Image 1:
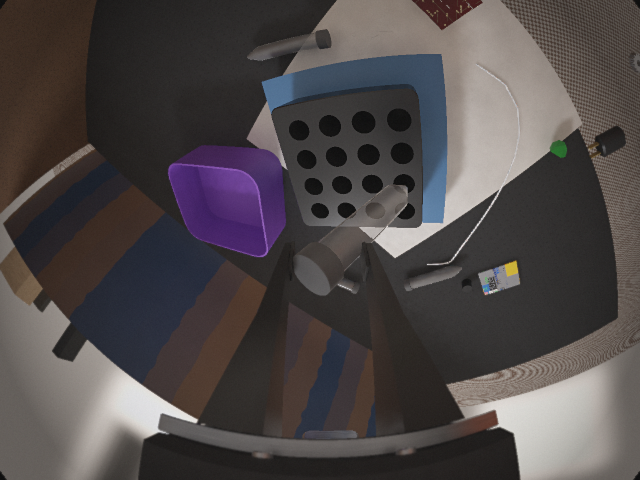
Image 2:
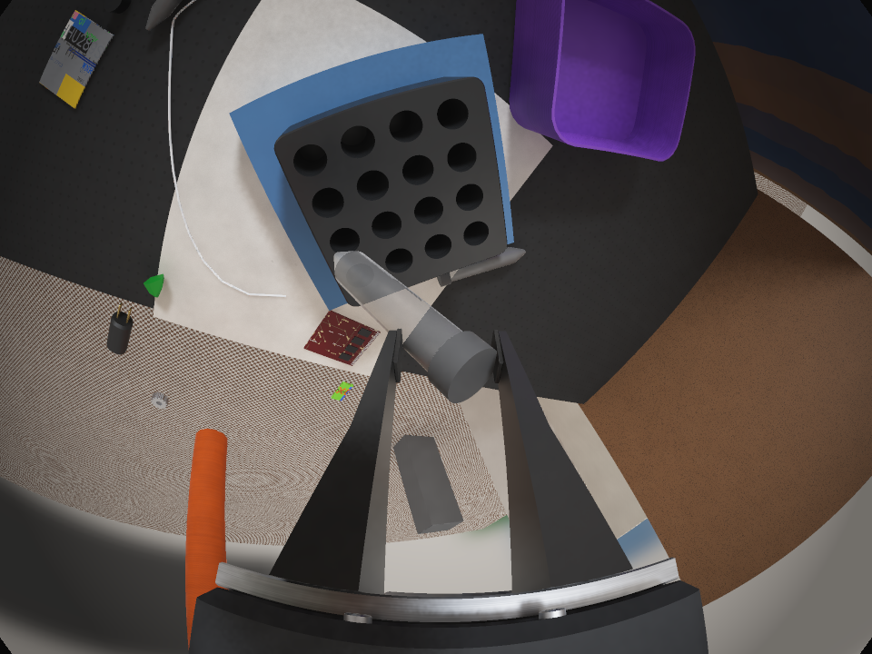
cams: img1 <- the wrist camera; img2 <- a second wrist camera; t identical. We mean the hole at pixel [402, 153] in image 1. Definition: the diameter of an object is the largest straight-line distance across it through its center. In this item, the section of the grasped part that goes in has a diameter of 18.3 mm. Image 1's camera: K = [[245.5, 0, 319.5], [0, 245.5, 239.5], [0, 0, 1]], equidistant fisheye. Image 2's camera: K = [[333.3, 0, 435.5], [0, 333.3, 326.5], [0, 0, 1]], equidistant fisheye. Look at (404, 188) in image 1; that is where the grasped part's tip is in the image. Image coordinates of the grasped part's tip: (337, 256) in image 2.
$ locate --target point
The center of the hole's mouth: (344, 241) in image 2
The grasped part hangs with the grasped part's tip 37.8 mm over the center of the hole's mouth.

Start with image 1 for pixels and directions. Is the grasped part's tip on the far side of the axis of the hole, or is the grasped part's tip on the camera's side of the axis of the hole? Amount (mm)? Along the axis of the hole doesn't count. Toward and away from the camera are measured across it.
12 mm to the far side
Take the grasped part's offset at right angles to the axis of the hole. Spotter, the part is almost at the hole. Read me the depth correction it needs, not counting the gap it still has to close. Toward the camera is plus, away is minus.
+12 mm
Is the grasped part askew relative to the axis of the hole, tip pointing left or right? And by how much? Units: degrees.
22 deg right
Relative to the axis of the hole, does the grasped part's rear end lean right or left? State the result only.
left
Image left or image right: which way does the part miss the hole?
Image right
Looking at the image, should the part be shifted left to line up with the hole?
Yes
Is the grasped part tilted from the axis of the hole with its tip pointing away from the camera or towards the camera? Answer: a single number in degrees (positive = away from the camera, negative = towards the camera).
3
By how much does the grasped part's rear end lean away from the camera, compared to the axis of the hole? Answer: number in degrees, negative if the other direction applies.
-3
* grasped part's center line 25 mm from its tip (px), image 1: (389, 203)
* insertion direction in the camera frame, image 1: [0.30, -0.64, 0.70]
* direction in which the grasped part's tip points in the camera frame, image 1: [0.64, -0.52, 0.57]
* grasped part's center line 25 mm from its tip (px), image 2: (360, 276)
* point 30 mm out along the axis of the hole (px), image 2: (348, 265)
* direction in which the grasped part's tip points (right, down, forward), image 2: [-0.63, -0.53, 0.57]
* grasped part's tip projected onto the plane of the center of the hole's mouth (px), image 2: (335, 226)
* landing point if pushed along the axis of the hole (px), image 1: (405, 166)
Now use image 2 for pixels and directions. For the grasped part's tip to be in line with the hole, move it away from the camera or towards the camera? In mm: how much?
11 mm away
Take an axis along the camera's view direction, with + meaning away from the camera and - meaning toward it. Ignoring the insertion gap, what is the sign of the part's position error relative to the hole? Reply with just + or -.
-
